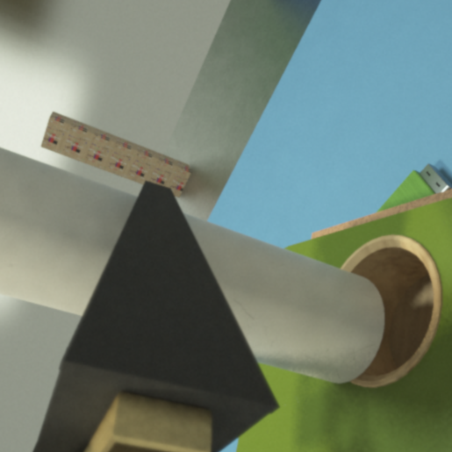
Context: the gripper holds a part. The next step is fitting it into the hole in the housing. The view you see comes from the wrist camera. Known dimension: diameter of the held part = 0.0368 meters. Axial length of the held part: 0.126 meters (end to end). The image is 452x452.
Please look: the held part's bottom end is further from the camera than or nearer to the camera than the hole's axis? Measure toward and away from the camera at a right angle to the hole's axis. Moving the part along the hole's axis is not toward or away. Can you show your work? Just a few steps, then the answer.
Tip at (342, 327), hole at (372, 307)
Gap along the axis ≈ 0.2 mm
Pushed straight in, it lands at (343, 327)
Its miss has a component of 21.8 px further from the camera
Scale that way ≈ 2.09 px/mm
Offset = 21.8 / 2.09 = 10.4 mm
Answer: Further
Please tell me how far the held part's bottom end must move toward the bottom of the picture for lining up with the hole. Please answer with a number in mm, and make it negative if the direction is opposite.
-9.2
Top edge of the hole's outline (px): (391, 245)
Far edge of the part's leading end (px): (312, 316)
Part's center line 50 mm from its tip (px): (211, 286)
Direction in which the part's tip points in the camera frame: [0.91, 0.30, 0.30]
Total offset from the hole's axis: 13.9 mm
